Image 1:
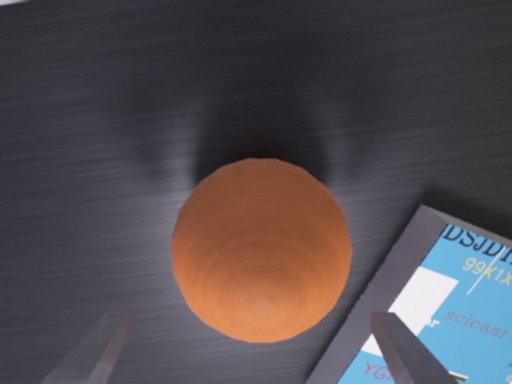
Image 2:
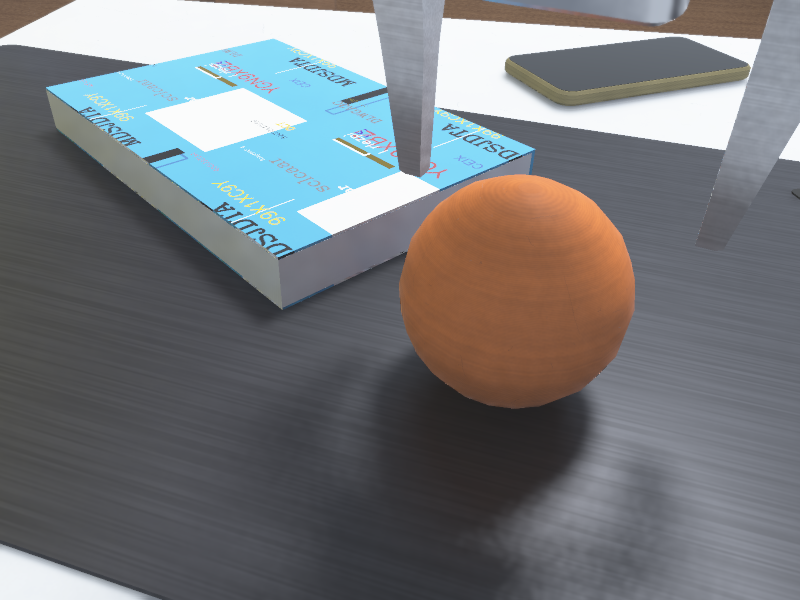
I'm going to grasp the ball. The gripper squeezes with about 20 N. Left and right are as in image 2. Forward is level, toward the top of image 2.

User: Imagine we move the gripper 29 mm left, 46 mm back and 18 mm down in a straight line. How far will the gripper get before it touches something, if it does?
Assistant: All the way
